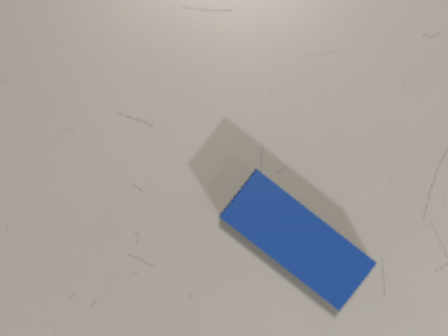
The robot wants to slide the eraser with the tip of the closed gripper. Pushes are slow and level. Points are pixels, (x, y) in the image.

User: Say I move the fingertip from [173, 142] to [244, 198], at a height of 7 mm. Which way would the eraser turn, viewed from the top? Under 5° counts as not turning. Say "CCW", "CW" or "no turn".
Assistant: no turn
